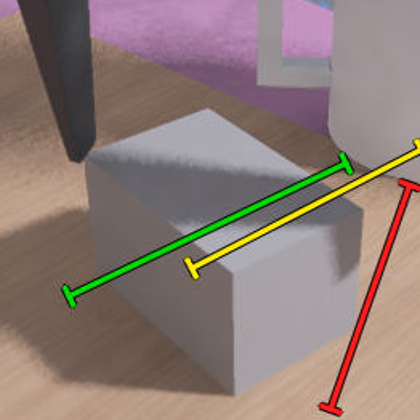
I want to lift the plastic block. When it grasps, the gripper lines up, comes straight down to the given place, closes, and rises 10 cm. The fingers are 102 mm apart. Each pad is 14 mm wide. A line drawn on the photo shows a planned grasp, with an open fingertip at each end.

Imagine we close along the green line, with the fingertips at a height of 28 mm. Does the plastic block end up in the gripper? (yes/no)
yes
